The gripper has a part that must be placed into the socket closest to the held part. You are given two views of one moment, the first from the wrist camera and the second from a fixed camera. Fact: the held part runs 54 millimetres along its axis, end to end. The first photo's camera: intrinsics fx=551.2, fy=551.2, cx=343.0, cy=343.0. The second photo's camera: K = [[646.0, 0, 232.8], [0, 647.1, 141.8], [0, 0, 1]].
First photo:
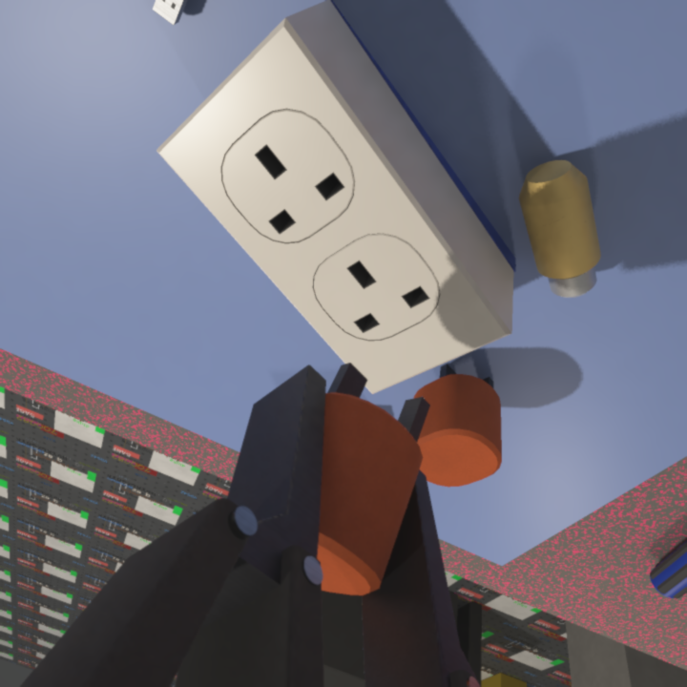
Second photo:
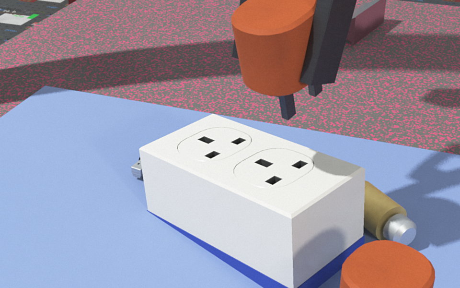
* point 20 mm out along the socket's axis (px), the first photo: (361, 323)
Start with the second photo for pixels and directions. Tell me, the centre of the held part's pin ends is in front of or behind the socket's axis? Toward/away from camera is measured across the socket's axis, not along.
in front
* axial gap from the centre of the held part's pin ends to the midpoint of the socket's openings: 42.6 mm
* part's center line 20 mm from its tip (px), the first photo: (346, 443)
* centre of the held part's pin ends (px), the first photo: (371, 387)
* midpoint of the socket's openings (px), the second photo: (273, 167)
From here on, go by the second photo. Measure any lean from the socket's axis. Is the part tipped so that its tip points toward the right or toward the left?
Its tip points toward the right.
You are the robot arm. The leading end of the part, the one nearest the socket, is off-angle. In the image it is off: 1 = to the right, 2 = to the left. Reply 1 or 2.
1
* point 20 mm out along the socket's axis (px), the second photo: (272, 134)
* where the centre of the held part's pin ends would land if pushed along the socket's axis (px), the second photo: (290, 170)
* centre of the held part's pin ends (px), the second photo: (288, 99)
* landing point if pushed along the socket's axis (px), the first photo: (396, 309)
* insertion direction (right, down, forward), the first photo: [0.25, -0.59, 0.77]
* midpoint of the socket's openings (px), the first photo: (374, 290)
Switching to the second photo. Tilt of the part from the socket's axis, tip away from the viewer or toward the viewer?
away
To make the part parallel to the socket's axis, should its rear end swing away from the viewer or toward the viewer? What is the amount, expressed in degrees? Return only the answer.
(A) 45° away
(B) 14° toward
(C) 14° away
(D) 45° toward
C
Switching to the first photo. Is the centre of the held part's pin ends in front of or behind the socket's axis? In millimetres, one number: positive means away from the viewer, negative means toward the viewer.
4.1
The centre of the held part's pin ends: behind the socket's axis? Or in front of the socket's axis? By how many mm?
4.1 mm behind
